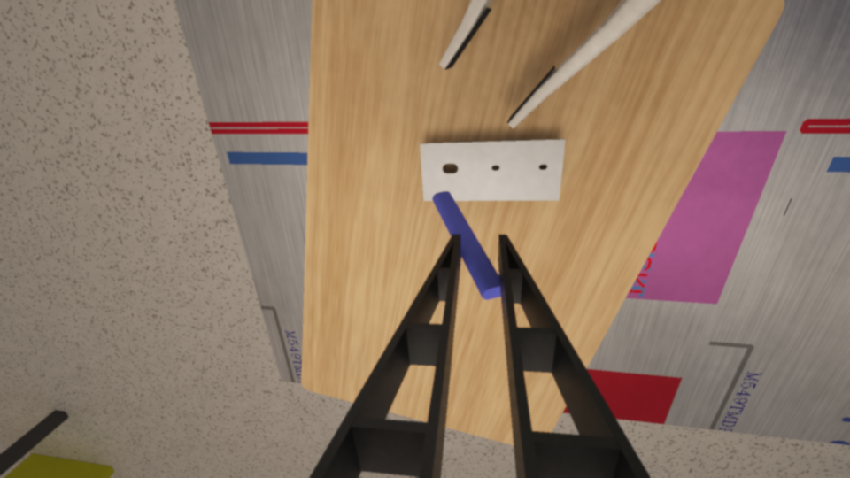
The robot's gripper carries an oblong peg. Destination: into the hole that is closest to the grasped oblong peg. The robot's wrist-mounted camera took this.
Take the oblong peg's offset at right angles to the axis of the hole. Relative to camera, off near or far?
Near
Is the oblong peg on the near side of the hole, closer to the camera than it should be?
Yes
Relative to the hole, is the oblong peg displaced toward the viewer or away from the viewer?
Toward the viewer
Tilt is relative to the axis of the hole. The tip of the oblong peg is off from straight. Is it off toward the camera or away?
toward
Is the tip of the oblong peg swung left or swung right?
It's swung left.
